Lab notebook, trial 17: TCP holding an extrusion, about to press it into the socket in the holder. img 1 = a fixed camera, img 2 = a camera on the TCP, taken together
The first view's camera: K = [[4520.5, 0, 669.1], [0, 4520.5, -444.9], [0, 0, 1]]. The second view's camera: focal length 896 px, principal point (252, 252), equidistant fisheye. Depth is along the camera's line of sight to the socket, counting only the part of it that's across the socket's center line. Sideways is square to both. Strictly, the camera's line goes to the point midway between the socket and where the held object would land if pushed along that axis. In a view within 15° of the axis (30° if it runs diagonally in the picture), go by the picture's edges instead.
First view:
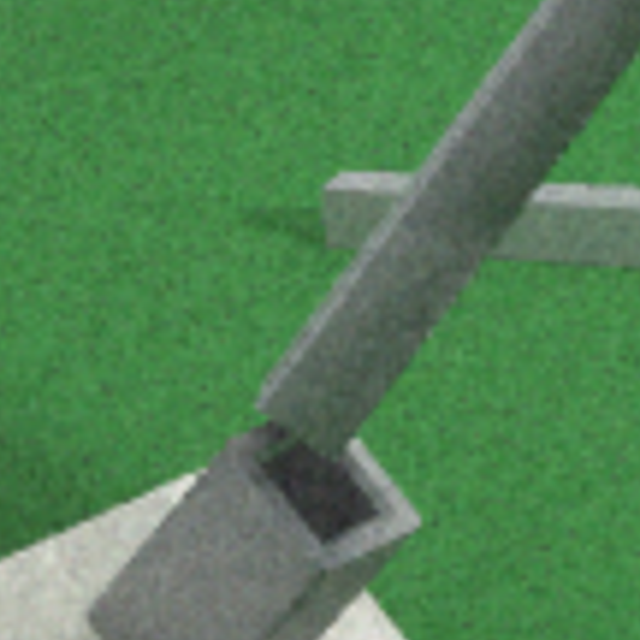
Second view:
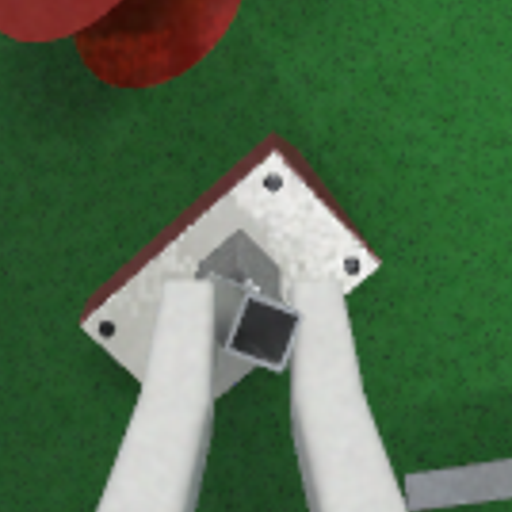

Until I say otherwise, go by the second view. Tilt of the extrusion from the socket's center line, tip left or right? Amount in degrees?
Left, 6.0°
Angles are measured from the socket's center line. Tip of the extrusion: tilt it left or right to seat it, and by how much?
Right by 6.0°
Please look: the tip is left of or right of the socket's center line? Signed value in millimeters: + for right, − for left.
-4
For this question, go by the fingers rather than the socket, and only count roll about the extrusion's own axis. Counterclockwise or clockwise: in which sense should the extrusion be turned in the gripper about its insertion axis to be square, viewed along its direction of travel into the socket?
Counterclockwise
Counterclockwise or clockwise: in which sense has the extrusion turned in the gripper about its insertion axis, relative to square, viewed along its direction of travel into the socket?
Clockwise
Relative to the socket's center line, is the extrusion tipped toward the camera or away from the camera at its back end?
Toward
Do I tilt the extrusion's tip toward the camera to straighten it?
Yes.
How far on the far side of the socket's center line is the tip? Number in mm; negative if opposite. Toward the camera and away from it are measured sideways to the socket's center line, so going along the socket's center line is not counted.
-5
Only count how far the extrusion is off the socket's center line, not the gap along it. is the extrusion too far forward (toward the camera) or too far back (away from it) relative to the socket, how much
too far forward, 5 mm
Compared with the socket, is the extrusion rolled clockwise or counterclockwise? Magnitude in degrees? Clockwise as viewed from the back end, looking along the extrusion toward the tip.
Counterclockwise, 24.6°
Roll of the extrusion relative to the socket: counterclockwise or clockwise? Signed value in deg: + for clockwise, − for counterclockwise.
-24.6
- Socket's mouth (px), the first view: (324, 483)
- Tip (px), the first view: (299, 421)
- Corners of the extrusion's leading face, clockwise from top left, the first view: (264, 378), (343, 434), (335, 464), (254, 408)
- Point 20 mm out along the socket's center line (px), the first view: (429, 361)
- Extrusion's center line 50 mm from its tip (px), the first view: (587, 31)
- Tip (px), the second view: (219, 297)
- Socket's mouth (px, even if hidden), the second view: (236, 312)
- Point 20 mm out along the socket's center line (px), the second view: (234, 350)
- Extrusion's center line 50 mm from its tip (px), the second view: (243, 316)
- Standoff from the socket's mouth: 2 mm
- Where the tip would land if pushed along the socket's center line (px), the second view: (219, 293)
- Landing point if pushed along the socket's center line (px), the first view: (289, 433)
